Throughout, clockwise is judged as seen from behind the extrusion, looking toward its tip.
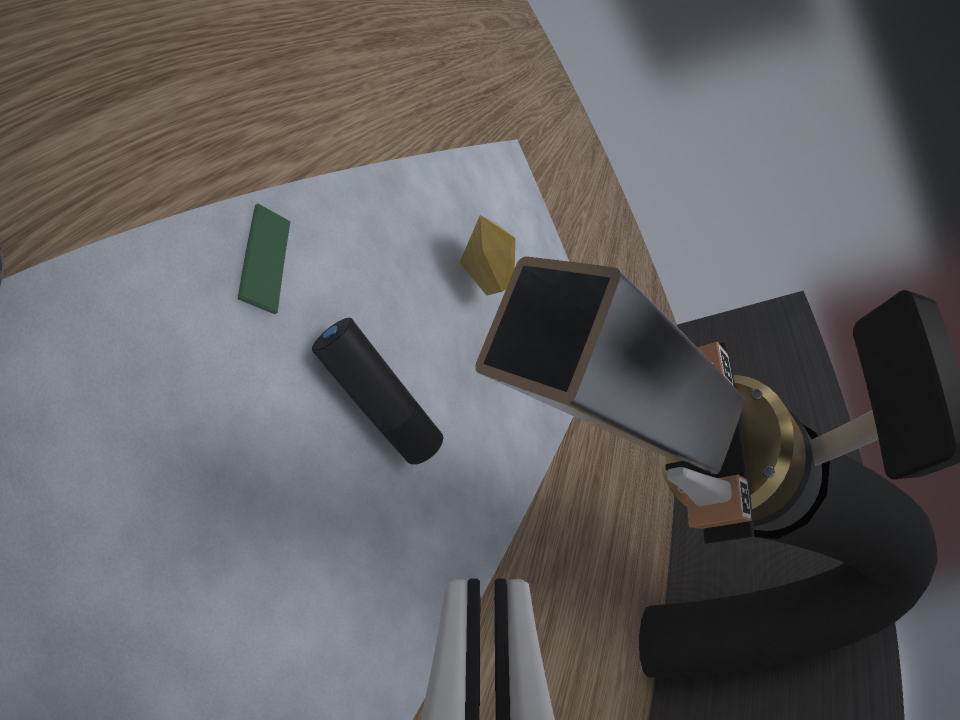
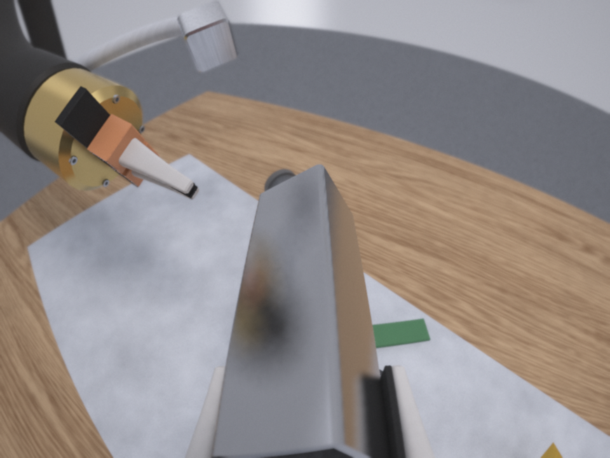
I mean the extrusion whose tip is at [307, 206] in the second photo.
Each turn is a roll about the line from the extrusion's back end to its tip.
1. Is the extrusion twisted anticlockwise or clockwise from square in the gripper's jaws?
anticlockwise
